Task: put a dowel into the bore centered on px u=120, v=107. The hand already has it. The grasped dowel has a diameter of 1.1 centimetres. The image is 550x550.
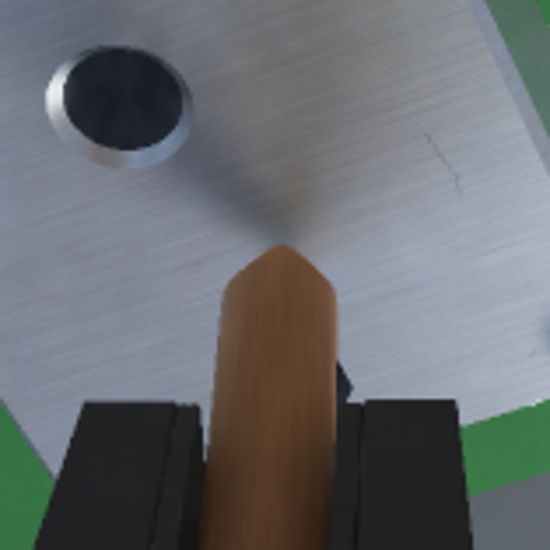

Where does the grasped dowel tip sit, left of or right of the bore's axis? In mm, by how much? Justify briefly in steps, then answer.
Tip at [282, 261], bore at [120, 107]
Gap along the axis ≈ 2.1 mm
Pushed straight in, it lands at [283, 248]
Its miss has a component of 187.6 px right
Scale that way ≈ 10.4 px/mm
Offset = 187.6 / 10.4 = 18.0 mm
Final answer: 18.0 mm right
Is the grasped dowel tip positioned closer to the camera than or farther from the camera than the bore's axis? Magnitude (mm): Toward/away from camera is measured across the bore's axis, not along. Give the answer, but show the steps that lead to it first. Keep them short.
Tip at [282, 261], bore at [120, 107]
Gap along the axis ≈ 2.1 mm
Pushed straight in, it lands at [283, 248]
Its miss has a component of 108.3 px farther from the camera
Scale that way ≈ 8.46 px/mm
Offset = 108.3 / 8.46 = 12.8 mm
Final answer: 12.8 mm farther
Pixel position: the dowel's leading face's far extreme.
[278, 278]
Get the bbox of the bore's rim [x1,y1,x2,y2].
[60, 56, 181, 157]
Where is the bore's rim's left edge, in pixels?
[60, 96]
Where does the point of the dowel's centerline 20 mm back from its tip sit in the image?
[274, 404]
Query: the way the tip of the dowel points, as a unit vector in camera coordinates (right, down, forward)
[-0.04, -0.45, 0.89]
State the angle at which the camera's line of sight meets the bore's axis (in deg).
35
